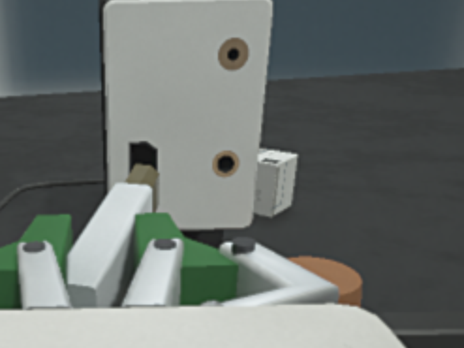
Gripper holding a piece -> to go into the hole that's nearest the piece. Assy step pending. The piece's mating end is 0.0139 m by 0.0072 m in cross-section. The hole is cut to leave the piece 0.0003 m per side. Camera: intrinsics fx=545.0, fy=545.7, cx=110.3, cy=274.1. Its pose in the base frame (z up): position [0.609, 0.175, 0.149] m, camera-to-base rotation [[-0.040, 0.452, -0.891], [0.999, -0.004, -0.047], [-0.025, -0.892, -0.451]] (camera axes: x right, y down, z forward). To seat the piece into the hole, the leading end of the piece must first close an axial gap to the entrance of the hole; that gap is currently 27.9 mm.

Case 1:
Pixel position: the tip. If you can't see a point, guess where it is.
(148, 187)
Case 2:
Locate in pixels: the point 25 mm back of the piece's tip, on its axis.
(124, 229)
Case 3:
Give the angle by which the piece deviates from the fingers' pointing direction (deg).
19
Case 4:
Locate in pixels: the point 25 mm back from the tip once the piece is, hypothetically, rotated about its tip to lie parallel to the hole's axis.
(153, 217)
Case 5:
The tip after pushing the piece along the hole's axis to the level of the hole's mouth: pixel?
(143, 161)
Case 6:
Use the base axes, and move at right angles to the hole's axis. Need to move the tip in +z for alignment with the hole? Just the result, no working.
No
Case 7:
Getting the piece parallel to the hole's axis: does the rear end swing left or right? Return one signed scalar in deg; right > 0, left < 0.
18
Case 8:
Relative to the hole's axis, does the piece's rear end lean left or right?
Left
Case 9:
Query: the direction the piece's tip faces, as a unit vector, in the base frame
[-0.96, 0.26, 0.14]
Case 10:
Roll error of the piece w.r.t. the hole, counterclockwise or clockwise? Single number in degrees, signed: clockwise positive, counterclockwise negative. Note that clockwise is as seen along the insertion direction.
0
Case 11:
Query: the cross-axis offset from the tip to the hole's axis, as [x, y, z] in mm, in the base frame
[0.0, 0.0, -1.4]
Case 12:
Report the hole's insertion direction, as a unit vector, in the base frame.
[-1.00, -0.04, 0.00]
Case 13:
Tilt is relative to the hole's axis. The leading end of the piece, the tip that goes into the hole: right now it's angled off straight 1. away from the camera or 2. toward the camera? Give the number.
2
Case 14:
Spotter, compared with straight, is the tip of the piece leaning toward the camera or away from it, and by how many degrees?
Toward the camera, 5°
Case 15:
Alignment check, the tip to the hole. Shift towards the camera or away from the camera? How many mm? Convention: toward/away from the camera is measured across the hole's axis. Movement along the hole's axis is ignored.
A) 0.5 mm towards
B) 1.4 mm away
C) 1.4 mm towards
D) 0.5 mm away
B
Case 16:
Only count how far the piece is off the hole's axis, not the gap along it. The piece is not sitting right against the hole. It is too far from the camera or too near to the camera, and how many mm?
Too near to the camera, by 1.4 mm.
